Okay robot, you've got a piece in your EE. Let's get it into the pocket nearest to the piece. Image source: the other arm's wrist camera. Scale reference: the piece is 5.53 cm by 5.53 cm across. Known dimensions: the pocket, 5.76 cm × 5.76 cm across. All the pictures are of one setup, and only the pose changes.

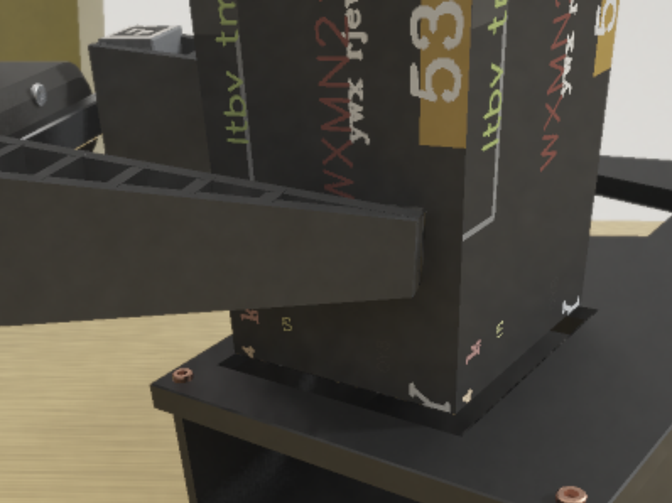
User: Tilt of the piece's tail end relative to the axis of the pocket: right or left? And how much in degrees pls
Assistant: 0.0 degrees

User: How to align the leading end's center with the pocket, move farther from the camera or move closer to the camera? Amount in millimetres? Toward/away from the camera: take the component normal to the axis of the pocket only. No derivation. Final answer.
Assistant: 0.0 mm

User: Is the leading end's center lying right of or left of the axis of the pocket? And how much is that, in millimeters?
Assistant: 0.0 mm

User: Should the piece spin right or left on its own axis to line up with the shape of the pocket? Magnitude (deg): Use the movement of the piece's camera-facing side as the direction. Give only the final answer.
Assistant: 0.0 degrees

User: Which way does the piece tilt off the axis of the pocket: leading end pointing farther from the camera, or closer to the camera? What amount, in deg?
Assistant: 0.0 degrees

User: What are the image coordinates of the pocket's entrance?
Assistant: [406, 337]

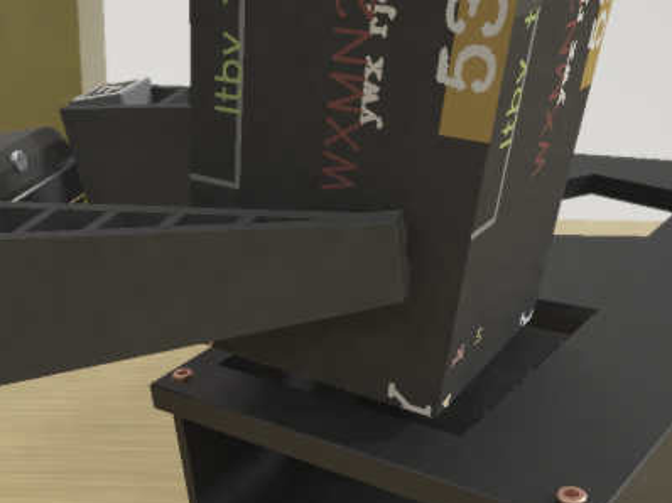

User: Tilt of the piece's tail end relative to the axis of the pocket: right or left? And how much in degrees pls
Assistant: 8.3 degrees right

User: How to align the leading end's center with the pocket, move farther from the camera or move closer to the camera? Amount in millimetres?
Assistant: 6.0 mm farther

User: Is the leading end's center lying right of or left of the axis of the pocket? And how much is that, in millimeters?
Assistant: 8.6 mm left

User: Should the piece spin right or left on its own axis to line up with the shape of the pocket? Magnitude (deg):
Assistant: 7.3 degrees left

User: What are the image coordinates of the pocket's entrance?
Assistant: [406, 337]

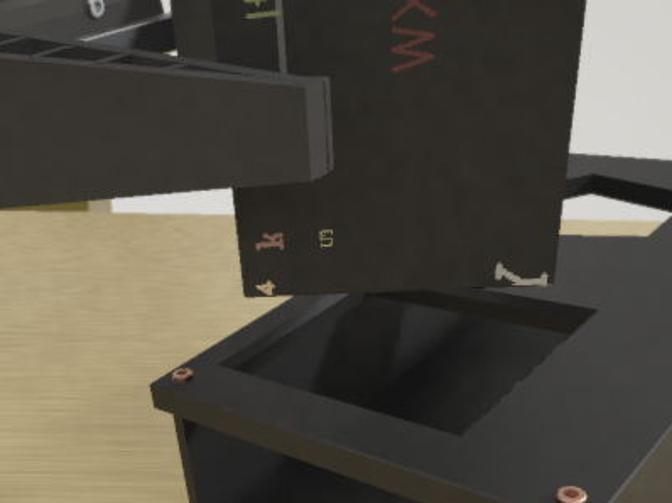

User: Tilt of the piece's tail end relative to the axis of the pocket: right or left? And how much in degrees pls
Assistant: 0.4 degrees right

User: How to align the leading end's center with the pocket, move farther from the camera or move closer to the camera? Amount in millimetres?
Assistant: 3.3 mm farther

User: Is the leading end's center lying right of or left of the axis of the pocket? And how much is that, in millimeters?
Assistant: 2.0 mm left

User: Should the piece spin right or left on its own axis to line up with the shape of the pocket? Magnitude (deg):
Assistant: 30.7 degrees left

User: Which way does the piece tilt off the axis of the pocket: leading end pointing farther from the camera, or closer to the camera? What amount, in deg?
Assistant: 0.6 degrees farther

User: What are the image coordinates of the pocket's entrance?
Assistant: [406, 337]

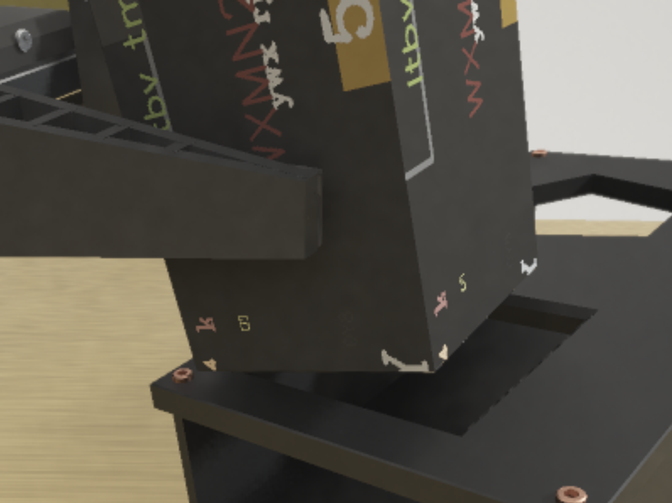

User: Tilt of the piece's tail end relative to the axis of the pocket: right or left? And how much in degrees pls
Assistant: 8.6 degrees left

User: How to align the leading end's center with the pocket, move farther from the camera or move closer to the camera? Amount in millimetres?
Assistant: 5.7 mm farther

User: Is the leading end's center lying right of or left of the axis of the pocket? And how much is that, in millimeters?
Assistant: 8.3 mm left

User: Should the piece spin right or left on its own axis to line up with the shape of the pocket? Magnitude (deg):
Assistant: 7.1 degrees left

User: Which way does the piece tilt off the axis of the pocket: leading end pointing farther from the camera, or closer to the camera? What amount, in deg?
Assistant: 5.9 degrees closer

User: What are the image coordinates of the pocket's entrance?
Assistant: [406, 337]

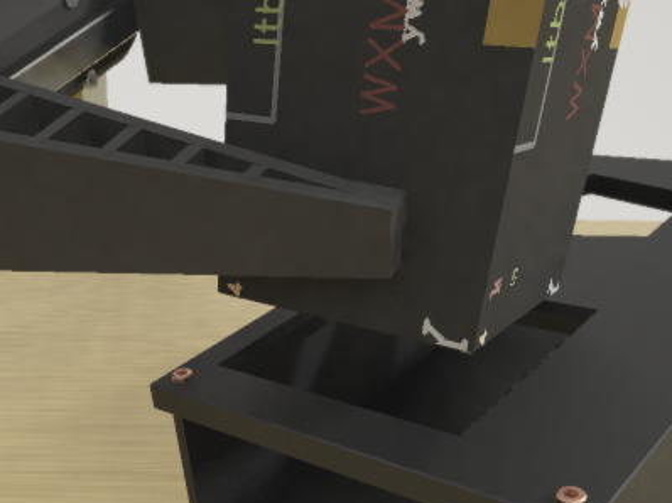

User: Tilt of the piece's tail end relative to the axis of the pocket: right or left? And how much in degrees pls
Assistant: 8.8 degrees right

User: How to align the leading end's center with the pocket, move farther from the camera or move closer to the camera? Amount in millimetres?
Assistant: 2.4 mm farther

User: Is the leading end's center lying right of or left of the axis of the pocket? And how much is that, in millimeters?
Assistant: 2.6 mm left

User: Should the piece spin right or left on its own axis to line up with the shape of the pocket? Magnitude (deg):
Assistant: 7.5 degrees left

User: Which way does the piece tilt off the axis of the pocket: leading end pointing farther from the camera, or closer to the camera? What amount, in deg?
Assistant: 7.8 degrees closer

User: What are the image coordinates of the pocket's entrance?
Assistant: [406, 337]

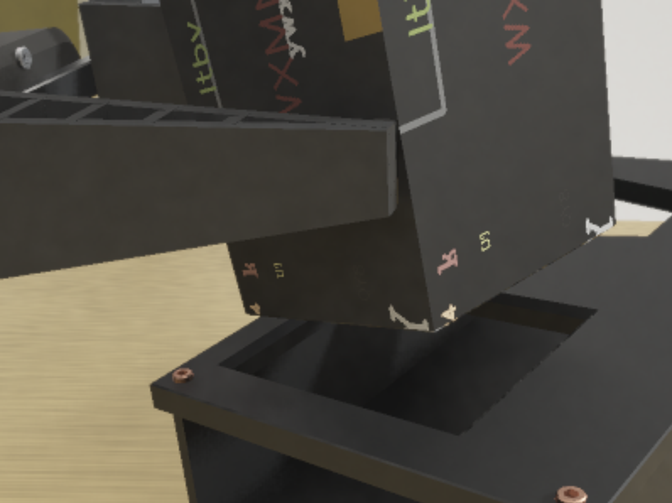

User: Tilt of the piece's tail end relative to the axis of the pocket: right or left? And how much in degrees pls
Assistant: 10.0 degrees left

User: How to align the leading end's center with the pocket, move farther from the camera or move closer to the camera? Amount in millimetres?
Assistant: 1.1 mm farther

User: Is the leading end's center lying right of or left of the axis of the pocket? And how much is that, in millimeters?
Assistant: 3.0 mm right

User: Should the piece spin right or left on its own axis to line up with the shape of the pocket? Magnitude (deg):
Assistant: 10.0 degrees right

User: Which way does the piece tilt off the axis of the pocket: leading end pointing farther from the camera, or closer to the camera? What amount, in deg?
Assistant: 6.1 degrees closer

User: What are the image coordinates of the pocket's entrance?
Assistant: [406, 337]

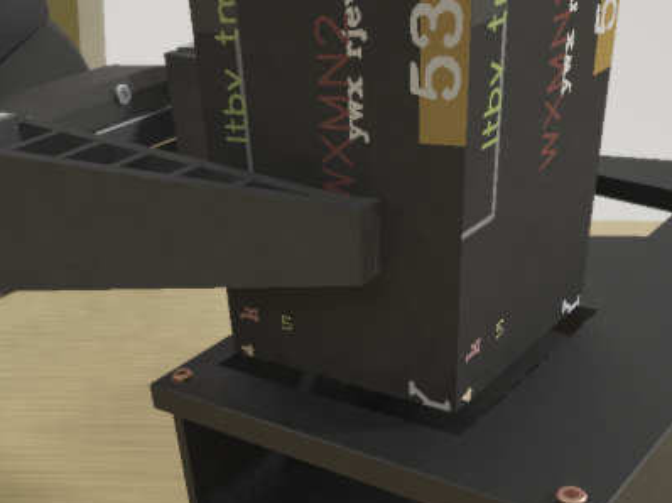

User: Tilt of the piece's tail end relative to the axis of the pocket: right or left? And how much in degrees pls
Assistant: 0.0 degrees

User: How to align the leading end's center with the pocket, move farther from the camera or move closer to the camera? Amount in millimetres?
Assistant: 0.0 mm

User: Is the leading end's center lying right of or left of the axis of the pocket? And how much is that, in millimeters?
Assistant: 0.0 mm

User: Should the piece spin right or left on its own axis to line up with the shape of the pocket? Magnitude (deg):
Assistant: 0.0 degrees

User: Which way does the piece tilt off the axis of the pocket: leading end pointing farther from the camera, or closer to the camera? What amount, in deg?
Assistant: 0.0 degrees

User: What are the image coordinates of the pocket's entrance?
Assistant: [406, 337]

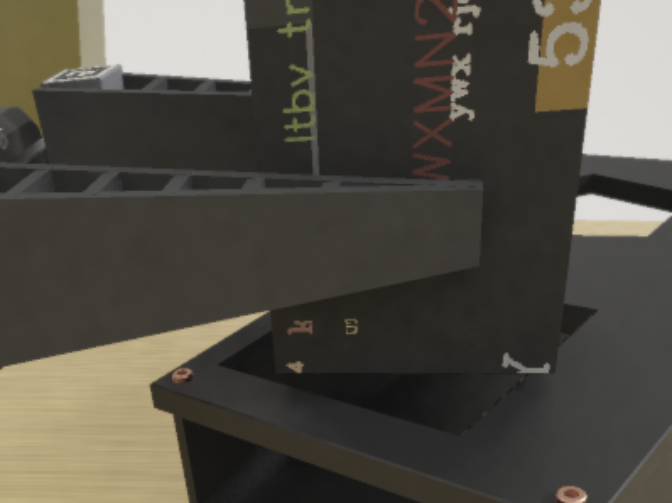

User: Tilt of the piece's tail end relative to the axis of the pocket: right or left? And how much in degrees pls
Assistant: 0.6 degrees right

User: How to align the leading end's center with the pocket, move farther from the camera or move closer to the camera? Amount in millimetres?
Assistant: 4.2 mm closer

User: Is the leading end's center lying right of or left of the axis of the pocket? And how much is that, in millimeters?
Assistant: 2.1 mm right

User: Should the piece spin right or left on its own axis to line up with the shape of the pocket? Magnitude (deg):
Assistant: 28.7 degrees left

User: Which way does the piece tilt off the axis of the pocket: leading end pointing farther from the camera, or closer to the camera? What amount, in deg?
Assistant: 1.0 degrees closer

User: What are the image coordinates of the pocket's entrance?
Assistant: [406, 337]
